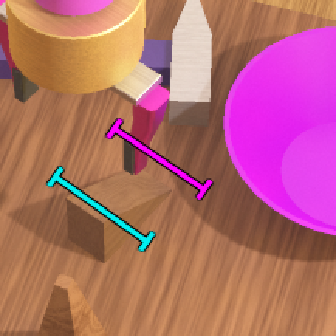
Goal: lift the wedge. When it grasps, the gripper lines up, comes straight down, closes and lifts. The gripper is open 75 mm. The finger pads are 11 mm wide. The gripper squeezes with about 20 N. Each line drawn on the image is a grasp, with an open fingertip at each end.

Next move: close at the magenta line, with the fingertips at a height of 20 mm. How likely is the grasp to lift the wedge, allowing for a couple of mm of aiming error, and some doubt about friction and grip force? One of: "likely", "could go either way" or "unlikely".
unlikely
